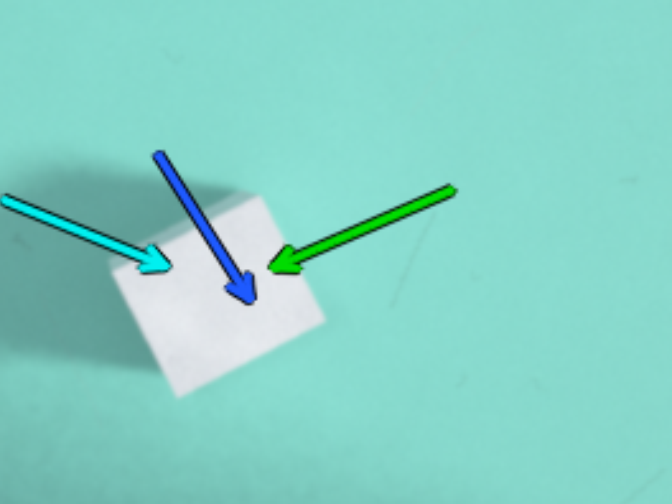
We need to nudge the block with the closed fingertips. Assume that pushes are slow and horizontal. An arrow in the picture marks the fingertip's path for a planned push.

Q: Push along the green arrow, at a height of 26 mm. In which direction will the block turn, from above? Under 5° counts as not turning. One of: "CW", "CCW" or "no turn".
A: no turn

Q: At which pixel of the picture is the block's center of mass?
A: (211, 288)
